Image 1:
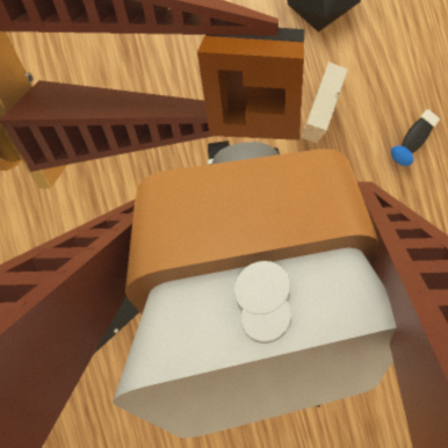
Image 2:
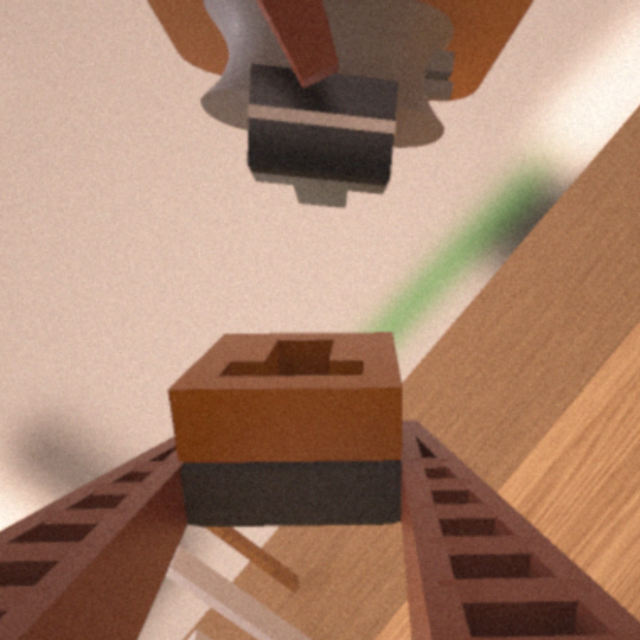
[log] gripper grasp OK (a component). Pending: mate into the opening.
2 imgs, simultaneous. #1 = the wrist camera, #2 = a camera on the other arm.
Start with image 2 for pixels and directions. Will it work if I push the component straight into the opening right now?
No. Swing the component's back end 6° to the left and 12° nearer to the camera, pivoting on its tip. Turn it 3° clockwise, as seen from its back end. Move the component 4.7 mm to the left. Then guide it straight in.
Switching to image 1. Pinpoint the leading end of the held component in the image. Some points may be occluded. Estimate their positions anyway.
(246, 160)
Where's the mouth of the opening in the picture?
(253, 100)
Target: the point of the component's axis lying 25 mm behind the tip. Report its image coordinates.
(256, 230)
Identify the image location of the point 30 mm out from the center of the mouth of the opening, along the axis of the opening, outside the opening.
(242, 158)
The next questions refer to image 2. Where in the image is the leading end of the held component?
(320, 194)
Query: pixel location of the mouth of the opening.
(299, 355)
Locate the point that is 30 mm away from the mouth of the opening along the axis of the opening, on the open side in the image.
(288, 164)
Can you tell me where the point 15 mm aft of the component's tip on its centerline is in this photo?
(327, 90)
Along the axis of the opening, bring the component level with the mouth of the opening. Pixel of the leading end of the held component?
(327, 354)
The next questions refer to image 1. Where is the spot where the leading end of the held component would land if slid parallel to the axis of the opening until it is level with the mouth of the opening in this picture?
(255, 111)
